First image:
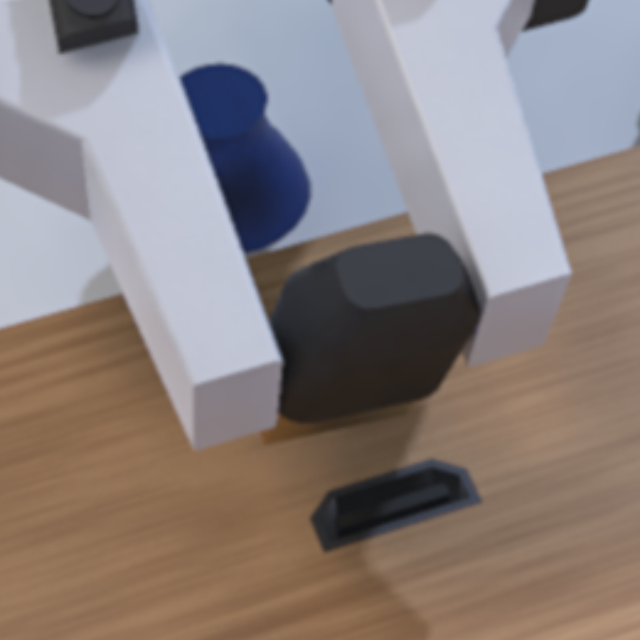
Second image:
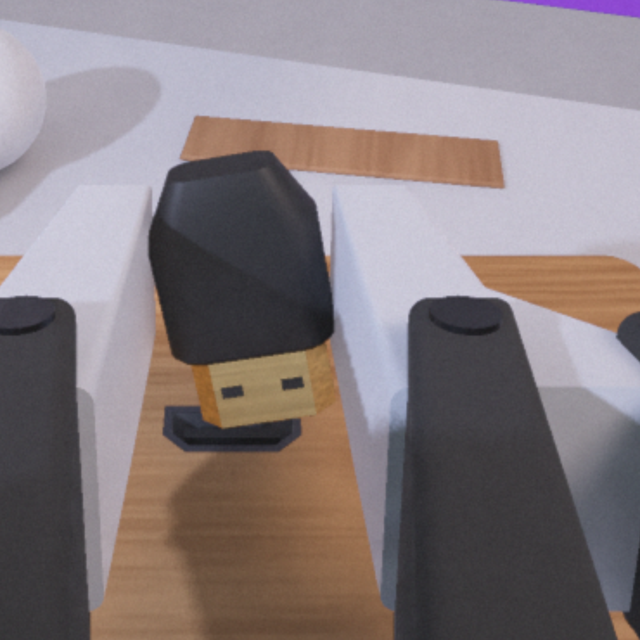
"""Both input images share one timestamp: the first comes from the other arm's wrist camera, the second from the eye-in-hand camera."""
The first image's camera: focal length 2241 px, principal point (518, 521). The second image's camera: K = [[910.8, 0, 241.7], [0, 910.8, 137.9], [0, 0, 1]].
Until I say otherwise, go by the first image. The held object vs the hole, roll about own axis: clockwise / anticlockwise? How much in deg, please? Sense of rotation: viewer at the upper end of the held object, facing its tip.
0°
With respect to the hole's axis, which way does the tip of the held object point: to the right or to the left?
left
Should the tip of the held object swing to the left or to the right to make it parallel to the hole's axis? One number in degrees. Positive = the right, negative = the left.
14
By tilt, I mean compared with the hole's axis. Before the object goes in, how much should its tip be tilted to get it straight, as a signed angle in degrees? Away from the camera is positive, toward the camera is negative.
-12°
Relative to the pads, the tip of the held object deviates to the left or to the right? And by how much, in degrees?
left, 10°
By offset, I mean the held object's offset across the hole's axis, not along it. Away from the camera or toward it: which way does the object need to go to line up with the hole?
toward
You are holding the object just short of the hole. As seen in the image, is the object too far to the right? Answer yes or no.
No
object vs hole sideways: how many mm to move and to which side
5 mm, right
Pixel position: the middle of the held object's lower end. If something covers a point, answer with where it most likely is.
(328, 409)
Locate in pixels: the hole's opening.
(392, 500)
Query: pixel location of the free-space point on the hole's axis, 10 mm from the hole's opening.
(389, 440)
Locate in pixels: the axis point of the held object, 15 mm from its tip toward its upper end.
(364, 338)
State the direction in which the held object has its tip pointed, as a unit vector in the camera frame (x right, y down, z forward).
[-0.29, 0.37, 0.89]
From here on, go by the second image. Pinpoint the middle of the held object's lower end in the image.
(269, 410)
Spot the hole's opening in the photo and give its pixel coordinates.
(232, 428)
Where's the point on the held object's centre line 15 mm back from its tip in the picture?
(243, 283)
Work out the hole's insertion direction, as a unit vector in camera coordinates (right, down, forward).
[0.00, 0.83, 0.55]
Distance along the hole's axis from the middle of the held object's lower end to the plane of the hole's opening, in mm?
10 mm
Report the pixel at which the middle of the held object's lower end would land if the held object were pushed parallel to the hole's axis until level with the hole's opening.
(268, 468)
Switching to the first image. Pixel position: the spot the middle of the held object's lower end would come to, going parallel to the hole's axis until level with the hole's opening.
(333, 469)
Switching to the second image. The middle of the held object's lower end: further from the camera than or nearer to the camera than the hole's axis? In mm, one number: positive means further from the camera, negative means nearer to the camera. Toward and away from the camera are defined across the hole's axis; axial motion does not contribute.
-5
